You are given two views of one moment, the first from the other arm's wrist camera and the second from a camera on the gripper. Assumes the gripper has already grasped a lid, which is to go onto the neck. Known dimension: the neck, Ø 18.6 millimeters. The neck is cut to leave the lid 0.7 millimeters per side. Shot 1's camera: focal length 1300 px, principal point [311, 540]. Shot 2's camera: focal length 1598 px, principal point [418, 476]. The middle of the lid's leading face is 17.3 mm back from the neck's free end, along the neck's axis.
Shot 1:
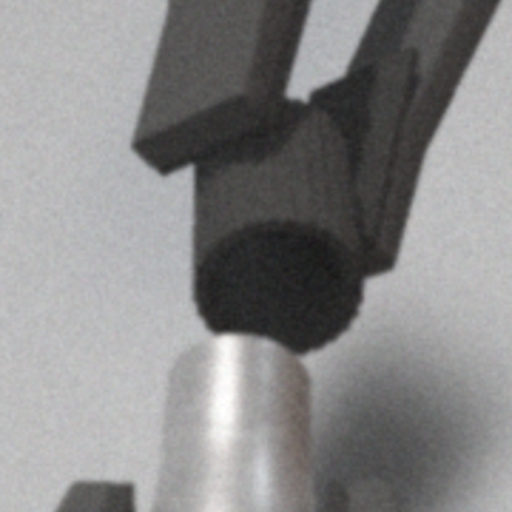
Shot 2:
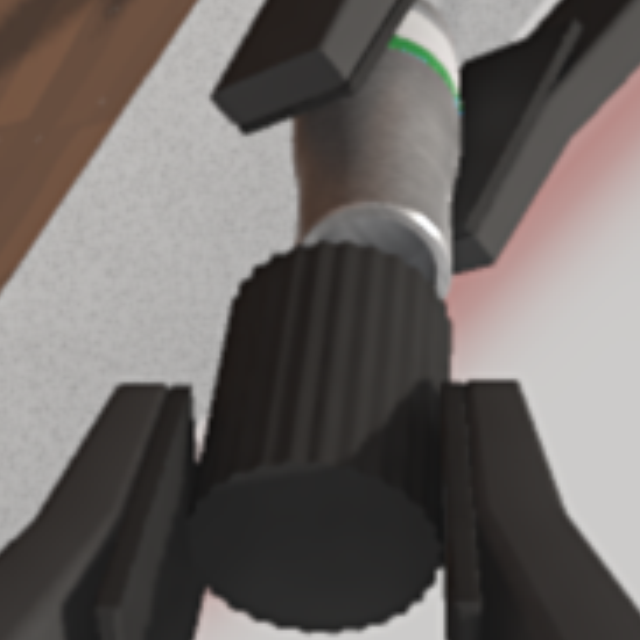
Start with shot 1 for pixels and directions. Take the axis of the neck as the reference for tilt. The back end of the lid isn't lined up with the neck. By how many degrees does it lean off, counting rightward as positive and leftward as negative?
-3°

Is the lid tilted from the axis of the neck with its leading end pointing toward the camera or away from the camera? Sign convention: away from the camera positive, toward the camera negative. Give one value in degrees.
-6

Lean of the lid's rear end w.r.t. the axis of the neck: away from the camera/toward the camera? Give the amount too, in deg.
Away, 6 degrees

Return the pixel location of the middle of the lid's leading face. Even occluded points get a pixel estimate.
[279, 292]

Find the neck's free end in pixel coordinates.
[239, 385]

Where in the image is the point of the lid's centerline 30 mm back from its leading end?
[271, 171]

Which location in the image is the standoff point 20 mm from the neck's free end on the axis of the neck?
[244, 278]

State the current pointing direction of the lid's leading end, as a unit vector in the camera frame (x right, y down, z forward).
[0.05, 0.74, -0.67]

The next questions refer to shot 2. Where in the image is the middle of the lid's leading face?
[340, 330]

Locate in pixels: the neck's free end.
[371, 274]

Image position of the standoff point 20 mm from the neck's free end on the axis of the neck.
[369, 374]

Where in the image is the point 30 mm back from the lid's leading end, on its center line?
[314, 538]

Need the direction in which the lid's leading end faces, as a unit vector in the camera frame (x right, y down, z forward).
[0.04, -0.71, 0.70]

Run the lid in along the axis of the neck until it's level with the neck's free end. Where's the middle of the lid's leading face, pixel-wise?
[345, 246]

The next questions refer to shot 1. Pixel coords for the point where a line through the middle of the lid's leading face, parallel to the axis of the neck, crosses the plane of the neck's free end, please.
[277, 385]

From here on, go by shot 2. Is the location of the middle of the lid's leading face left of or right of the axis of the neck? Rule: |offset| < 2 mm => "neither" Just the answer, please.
Left

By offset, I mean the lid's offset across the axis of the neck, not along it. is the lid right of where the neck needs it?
no
